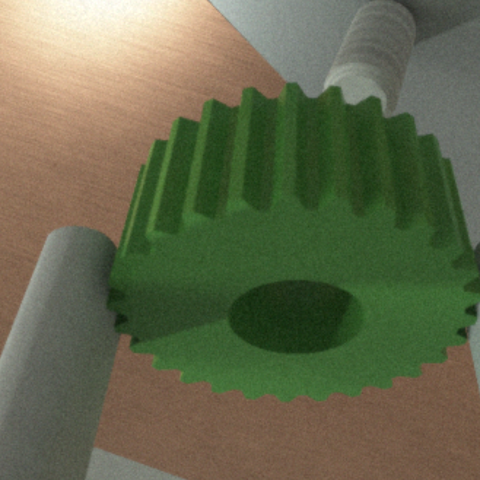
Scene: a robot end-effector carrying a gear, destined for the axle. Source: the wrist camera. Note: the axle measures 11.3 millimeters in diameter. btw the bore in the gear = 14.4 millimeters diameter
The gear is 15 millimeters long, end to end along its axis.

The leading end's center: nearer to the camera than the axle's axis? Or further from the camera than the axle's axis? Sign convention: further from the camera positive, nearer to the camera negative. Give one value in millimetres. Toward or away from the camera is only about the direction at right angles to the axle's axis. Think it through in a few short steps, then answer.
Leading end at (298, 208), axle at (358, 100)
Gap along the axis ≈ 22.2 mm
Pushed straight on, it lands at (339, 107)
Its miss has a component of 13.2 px further from the camera
Scale that way ≈ 5.42 px/mm
Offset = 13.2 / 5.42 = 2.4 mm
Final answer: 2.4
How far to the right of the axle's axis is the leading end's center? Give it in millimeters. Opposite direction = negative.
-2.3
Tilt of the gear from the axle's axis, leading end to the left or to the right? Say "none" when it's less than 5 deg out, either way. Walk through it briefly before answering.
Leading end at (298, 208)
10 mm back along its center line: (297, 276)
If it were straight, that would be at (274, 270)
The difference has a component of 24.5 px to the right
At about 9.03 px/mm, that's 24.5 / 9.03 = 2.7 mm
Its tail end leans asin(2.7 / 10) = 16° that way, so its leading end points to the left
Final answer: left
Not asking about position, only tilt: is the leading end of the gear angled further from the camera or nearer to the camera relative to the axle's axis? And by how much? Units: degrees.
0 deg
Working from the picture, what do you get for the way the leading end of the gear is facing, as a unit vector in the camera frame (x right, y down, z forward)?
[-0.02, -0.68, 0.73]
